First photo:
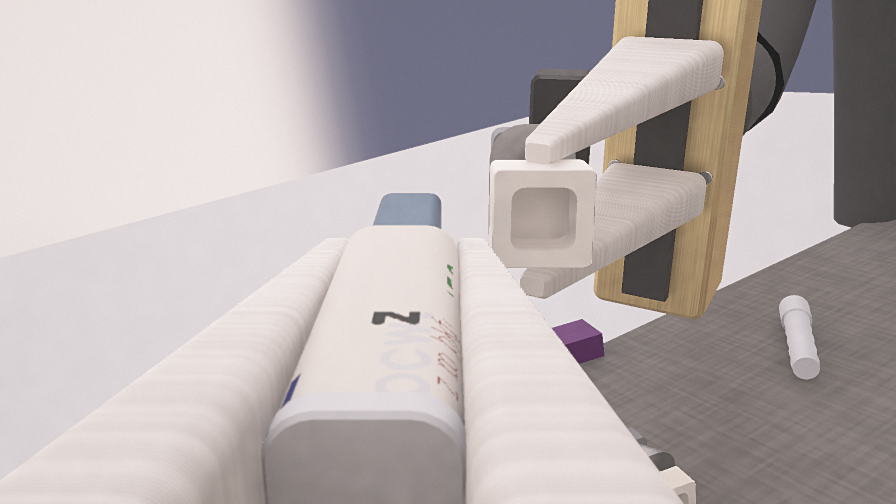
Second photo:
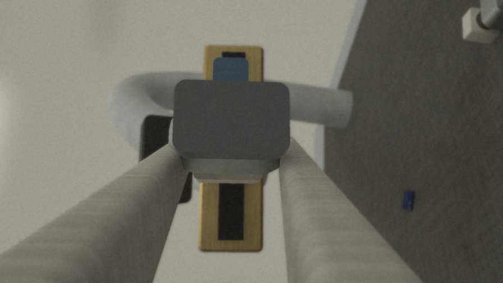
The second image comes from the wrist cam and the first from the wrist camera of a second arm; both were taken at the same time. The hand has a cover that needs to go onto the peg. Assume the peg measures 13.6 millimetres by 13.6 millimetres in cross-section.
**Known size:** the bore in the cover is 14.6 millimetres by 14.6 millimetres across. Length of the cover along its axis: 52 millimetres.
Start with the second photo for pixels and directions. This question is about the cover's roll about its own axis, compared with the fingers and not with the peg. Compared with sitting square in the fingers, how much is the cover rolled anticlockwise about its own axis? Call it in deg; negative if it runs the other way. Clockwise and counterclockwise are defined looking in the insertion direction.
0
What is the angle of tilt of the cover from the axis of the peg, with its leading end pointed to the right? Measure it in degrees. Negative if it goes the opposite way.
-2
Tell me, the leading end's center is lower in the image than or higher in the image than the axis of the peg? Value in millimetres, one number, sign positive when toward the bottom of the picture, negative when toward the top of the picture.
29.6
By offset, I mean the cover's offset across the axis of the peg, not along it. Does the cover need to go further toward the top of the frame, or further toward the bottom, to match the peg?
Further toward the top
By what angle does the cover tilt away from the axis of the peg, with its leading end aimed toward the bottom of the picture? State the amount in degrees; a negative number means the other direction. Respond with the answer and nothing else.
0
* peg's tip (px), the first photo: (411, 222)
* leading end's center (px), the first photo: (543, 219)
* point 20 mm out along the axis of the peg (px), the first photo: (414, 200)
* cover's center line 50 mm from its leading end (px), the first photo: (522, 177)
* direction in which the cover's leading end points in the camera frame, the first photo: [0.00, 0.28, -0.96]
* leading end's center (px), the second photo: (227, 151)
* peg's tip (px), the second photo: (230, 74)
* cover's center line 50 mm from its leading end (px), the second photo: (231, 118)
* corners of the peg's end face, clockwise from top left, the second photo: (213, 57), (248, 57), (248, 92), (212, 91)
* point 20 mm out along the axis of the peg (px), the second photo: (230, 53)
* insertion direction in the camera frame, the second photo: [-0.04, 0.19, 0.98]
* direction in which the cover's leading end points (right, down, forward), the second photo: [-0.07, 0.19, 0.98]
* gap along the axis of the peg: 0.6 mm
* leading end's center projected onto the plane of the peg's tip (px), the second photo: (228, 151)
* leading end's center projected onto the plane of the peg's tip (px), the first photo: (544, 220)
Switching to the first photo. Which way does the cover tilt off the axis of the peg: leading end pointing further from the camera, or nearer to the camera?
nearer
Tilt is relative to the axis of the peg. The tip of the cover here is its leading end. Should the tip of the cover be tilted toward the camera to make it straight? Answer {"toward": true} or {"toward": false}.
{"toward": false}
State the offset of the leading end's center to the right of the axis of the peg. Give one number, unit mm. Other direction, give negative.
29.4
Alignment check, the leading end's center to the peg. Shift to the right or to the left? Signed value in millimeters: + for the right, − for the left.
-29.4
